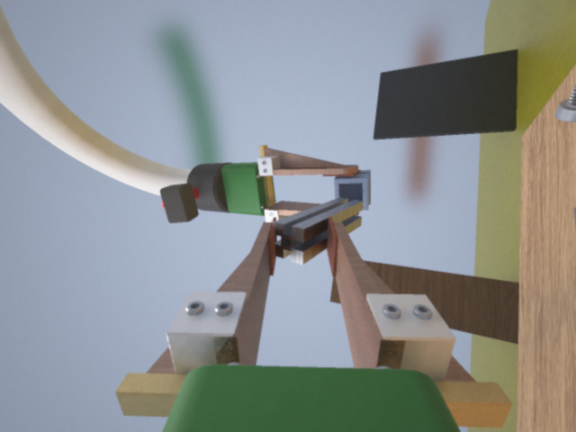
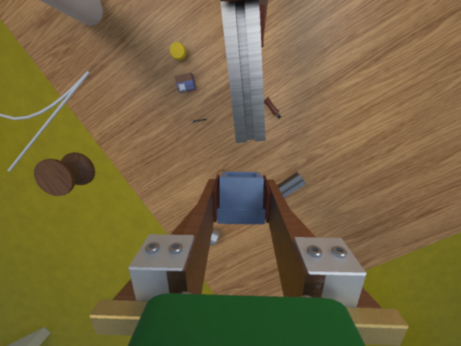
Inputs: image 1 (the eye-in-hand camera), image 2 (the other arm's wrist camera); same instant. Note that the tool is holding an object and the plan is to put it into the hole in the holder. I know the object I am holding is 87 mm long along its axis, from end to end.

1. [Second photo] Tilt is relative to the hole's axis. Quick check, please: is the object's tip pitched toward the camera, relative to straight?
No

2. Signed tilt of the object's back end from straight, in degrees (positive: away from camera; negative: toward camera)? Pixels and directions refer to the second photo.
-17°

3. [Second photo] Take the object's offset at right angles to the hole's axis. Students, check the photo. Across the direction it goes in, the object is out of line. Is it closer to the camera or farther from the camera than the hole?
Farther

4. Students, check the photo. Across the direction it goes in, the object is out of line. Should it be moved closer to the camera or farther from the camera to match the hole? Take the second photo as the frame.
Closer

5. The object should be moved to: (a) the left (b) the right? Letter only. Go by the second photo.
a

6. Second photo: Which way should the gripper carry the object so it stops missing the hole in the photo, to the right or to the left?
It should carry it to the left.

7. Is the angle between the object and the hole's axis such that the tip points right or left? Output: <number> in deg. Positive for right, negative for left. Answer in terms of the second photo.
+6

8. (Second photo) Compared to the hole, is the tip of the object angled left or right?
Right.
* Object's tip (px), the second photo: (251, 137)
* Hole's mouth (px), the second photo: (241, 174)
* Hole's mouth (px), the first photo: (351, 194)
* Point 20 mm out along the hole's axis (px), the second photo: (241, 146)
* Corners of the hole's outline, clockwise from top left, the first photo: (338, 183), (362, 183), (363, 205), (339, 205)
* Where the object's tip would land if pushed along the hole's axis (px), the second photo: (250, 174)
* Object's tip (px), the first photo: (350, 211)
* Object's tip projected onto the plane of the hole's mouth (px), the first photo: (353, 202)
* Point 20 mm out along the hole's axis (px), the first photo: (348, 201)
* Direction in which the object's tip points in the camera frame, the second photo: [0.12, 0.90, 0.42]
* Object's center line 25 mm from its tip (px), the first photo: (336, 218)

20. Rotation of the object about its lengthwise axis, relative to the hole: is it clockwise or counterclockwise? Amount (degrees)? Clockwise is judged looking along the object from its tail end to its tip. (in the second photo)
Clockwise, 5°

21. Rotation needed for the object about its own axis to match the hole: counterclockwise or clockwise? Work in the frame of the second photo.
Counterclockwise
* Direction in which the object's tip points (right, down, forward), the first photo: [0.58, -0.21, 0.79]
